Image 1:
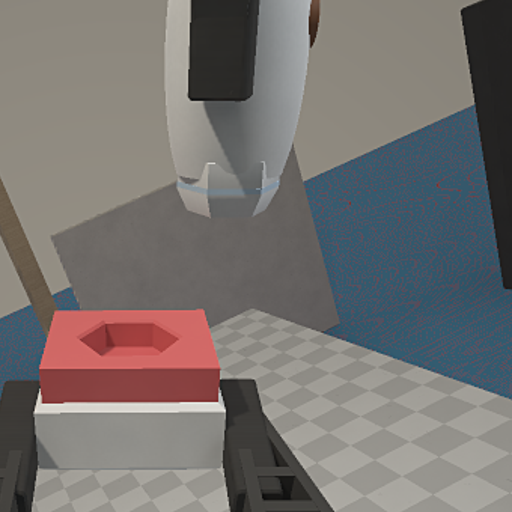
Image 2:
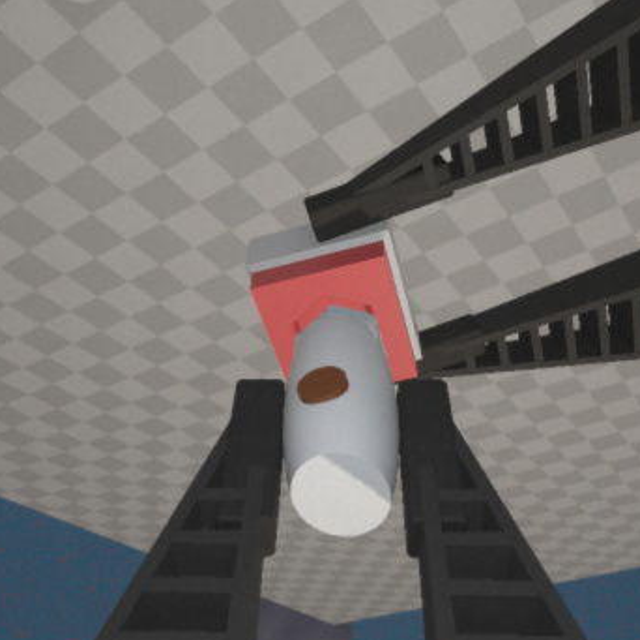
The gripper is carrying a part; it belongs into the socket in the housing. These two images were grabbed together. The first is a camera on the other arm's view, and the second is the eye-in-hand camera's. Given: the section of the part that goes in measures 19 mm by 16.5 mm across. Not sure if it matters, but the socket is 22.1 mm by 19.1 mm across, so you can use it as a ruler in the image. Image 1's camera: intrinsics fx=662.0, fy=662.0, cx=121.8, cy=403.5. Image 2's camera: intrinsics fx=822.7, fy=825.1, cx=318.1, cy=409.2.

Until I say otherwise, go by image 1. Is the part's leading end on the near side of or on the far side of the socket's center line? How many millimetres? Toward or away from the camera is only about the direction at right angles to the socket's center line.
near side, 4.8 mm
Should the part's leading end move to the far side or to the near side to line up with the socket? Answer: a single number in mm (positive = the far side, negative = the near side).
+4.8
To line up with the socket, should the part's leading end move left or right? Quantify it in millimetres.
left, 19.0 mm
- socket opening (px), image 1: (129, 336)
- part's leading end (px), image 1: (226, 209)
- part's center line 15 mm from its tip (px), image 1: (231, 124)
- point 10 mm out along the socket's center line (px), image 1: (129, 292)
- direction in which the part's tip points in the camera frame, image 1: [0.01, 0.88, 0.47]
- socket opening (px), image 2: (337, 334)
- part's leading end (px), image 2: (341, 334)
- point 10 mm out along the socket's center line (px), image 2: (337, 358)
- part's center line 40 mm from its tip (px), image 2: (341, 472)
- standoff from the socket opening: 28.5 mm
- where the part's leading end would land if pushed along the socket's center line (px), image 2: (341, 263)
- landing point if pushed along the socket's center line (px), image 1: (217, 347)
